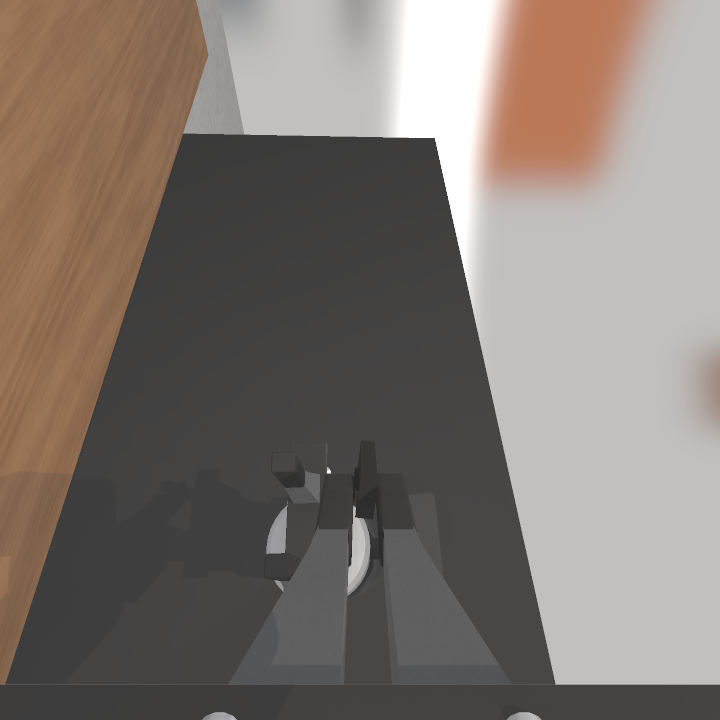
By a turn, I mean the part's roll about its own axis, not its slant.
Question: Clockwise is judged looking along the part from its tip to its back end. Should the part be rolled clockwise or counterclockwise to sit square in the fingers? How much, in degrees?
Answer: 6.9 degrees clockwise
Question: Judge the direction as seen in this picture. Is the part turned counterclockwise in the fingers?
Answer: No
